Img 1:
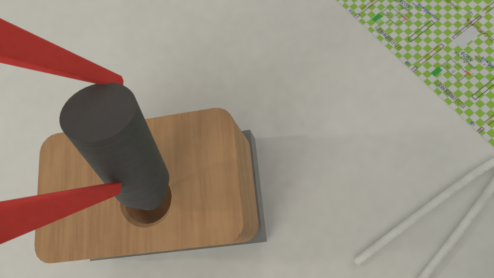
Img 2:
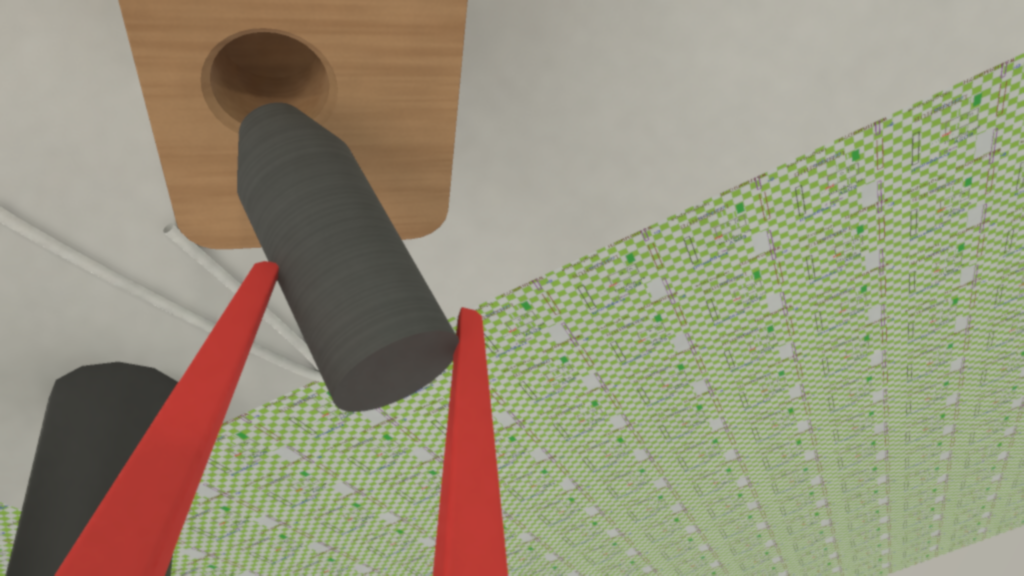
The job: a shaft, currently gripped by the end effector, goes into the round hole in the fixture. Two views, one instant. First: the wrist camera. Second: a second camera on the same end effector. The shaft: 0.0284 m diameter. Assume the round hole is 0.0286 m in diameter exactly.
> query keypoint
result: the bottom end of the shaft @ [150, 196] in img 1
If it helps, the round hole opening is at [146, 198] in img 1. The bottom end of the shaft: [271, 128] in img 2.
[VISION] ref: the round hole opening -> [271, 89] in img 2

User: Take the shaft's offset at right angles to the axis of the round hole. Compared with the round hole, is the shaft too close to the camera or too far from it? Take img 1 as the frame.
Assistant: Too close

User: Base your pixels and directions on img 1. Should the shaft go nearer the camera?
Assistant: No

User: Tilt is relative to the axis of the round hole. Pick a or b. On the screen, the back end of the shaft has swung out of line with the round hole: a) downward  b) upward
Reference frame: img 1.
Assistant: b

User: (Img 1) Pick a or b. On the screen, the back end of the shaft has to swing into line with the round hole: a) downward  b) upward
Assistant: a

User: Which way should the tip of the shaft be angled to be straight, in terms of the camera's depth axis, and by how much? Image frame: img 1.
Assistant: Toward the camera, 3°

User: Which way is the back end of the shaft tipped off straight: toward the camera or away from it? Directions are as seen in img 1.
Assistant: The back end is tipped toward the camera.
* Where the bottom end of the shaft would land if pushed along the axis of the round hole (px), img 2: [271, 109]
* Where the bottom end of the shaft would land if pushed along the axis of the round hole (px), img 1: [156, 197]
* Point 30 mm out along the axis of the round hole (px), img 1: [119, 192]
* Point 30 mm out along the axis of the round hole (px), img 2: [271, 162]
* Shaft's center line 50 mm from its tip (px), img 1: [119, 146]
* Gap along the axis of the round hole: 8 mm
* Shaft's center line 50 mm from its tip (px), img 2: [351, 281]
